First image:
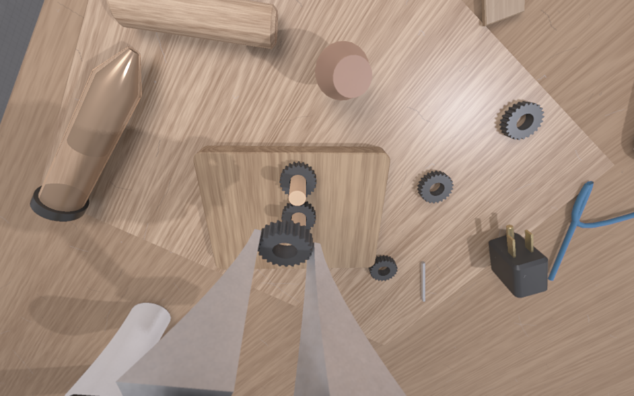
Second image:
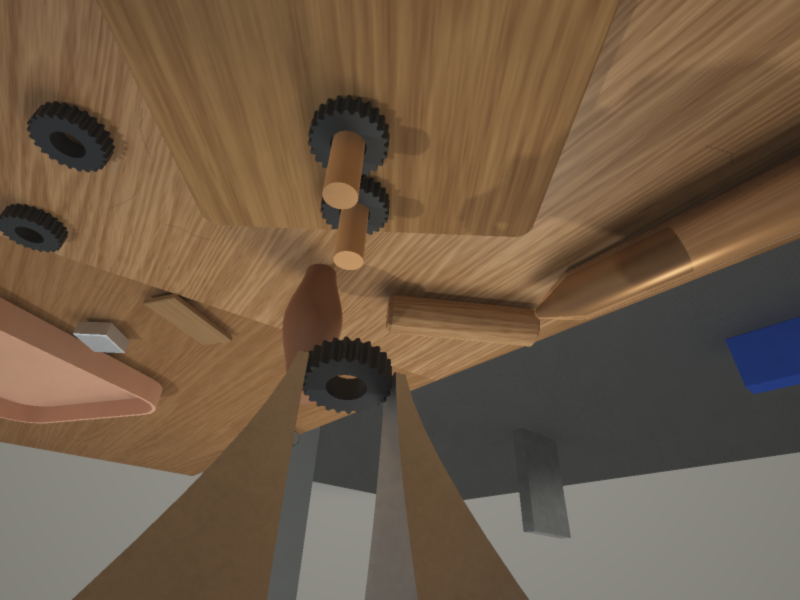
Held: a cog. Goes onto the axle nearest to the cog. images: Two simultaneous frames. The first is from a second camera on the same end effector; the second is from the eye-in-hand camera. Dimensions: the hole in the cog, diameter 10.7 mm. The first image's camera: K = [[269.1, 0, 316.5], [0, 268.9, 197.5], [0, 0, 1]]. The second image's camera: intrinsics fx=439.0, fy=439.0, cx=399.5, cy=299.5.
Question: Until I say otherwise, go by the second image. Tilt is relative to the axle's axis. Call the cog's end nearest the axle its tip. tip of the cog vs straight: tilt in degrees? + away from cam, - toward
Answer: +14°
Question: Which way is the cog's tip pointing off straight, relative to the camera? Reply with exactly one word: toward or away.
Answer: away
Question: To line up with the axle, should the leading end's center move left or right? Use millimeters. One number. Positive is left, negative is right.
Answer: +3.8
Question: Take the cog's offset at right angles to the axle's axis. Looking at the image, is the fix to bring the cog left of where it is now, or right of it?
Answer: The fix is to bring it left.
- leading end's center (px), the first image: x=286, y=237
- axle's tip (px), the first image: x=297, y=198
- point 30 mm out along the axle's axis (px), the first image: x=295, y=228
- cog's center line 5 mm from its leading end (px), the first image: x=285, y=246
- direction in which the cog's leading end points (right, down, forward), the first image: [0.00, -0.67, 0.74]
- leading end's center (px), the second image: x=348, y=366
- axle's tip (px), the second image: x=348, y=260
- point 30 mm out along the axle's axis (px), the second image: x=337, y=344
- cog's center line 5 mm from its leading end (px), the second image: x=347, y=381
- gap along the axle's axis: 36.7 mm
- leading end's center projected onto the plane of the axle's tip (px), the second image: x=360, y=261
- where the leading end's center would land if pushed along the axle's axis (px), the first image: x=290, y=198
